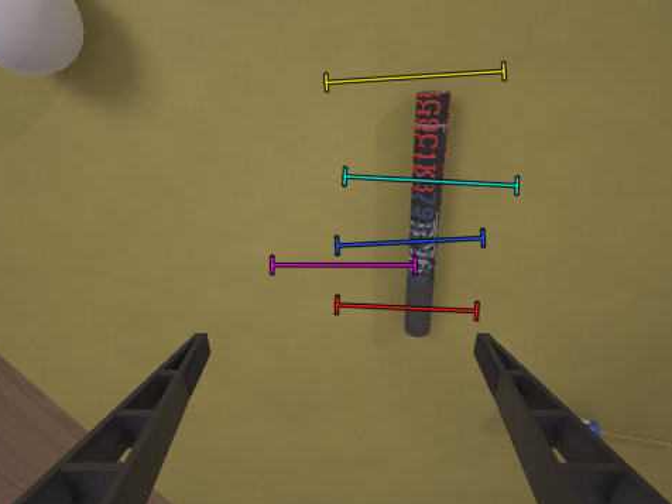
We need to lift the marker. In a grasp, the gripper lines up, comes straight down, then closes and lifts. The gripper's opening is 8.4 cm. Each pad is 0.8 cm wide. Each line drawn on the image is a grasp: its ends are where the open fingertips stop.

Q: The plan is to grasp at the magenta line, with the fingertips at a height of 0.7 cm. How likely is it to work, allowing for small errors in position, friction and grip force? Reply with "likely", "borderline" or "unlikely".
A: unlikely
